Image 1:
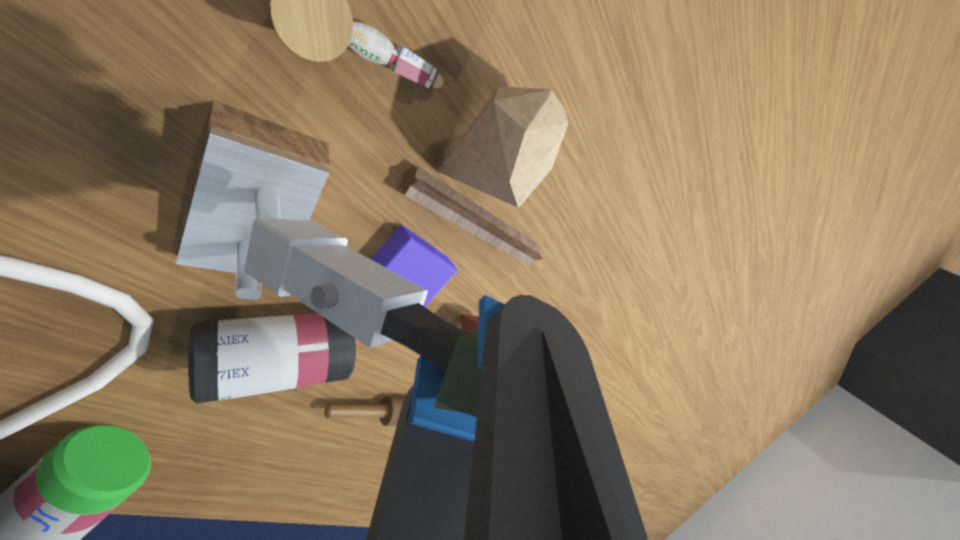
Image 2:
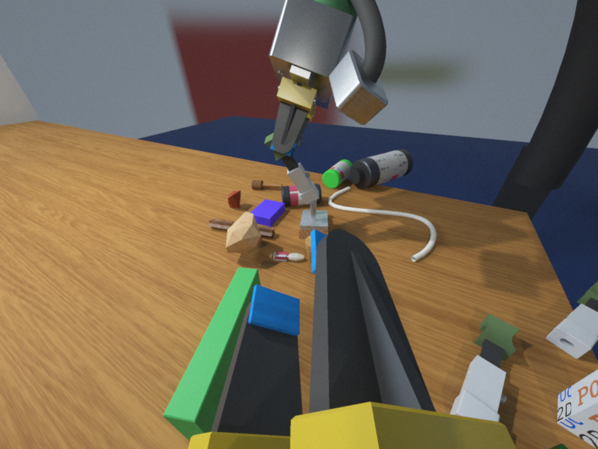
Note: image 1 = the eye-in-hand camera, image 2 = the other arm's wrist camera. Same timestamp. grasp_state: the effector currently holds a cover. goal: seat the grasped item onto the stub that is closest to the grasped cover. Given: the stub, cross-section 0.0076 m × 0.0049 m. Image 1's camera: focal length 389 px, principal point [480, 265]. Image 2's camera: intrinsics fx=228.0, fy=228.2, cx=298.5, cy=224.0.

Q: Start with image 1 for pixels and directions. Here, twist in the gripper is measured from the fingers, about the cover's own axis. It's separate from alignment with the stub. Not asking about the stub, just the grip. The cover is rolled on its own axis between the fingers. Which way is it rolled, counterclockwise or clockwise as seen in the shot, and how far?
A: Clockwise, 14°
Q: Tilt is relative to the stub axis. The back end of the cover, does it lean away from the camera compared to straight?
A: No
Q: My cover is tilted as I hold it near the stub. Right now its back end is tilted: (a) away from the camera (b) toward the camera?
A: b
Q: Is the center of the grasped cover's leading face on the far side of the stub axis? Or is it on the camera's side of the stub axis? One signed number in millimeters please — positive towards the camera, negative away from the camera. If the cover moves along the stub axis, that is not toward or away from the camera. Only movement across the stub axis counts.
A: 4
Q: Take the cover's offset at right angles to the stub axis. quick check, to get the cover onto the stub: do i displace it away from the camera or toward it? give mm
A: away from the camera, 4 mm
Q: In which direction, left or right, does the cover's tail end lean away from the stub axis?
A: right
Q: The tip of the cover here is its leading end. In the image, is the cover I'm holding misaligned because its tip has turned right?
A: No
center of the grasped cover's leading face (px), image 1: [280, 245]
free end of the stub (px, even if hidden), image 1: [269, 239]
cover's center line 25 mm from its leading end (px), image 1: [337, 279]
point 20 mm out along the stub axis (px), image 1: [271, 282]
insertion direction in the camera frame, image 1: [-0.39, -0.64, 0.66]
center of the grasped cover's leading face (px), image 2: [312, 197]
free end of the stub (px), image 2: [313, 202]
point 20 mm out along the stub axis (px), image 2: [313, 187]
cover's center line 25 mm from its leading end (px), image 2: [302, 182]
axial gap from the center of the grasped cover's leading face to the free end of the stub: 8 mm
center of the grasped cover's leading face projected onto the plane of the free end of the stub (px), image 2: [312, 203]
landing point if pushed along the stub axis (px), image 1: [278, 228]
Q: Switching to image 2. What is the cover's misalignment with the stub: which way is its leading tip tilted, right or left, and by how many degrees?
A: Right, 27 degrees
